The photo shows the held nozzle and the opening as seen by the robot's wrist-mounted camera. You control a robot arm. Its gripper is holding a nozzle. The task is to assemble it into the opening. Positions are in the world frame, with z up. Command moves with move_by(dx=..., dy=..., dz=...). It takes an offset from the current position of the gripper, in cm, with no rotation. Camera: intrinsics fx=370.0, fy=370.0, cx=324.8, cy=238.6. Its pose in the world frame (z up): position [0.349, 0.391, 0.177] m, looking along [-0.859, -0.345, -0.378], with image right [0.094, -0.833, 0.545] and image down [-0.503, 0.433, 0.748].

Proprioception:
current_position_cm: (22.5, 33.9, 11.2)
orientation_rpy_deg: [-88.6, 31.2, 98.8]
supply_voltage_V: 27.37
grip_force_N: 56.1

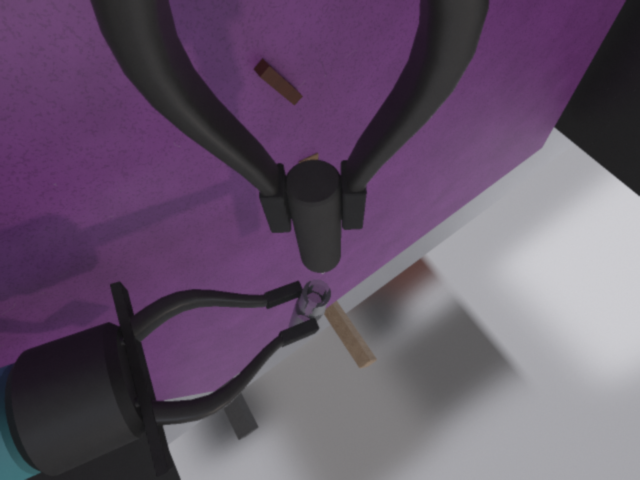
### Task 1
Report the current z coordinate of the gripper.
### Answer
11.2 cm
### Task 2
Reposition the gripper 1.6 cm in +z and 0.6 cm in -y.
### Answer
move_by(dx=0.0, dy=-0.6, dz=1.6)
